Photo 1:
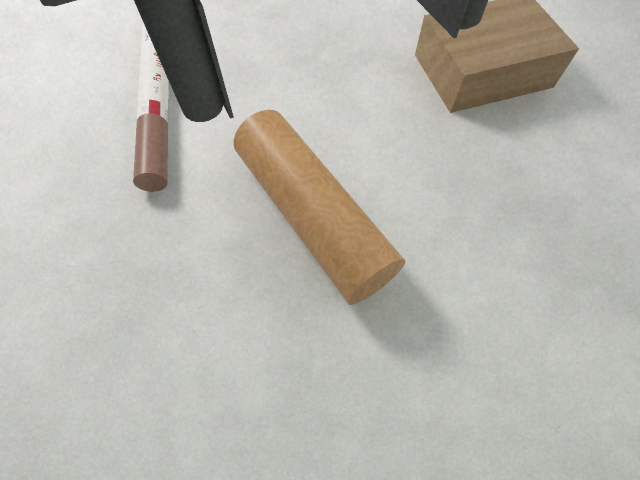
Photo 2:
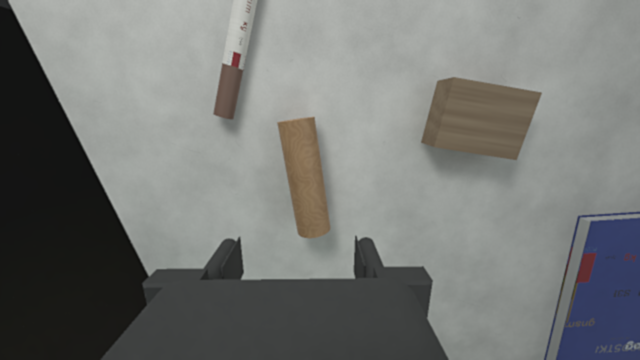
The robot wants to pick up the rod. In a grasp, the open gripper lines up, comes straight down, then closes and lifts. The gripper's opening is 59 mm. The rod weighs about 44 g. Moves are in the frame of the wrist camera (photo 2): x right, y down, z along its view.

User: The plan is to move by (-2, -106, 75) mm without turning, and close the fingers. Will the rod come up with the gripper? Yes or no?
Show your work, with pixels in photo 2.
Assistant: Open fingertips: (268, 99) and (339, 99)
Their height above the table: 7 mm
Way in: clear.
Between the pads: nothing. They close 3 mm to the side of it.
Answer: No

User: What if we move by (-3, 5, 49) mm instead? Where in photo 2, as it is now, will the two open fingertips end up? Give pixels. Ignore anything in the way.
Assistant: (259, 241) and (341, 240)

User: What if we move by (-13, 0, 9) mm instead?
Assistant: (223, 249) and (328, 249)
